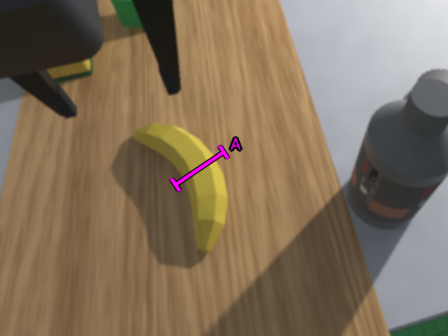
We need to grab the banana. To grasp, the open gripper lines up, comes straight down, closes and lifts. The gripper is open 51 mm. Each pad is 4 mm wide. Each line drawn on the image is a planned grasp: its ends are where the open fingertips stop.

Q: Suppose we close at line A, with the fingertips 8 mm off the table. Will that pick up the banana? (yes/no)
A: yes
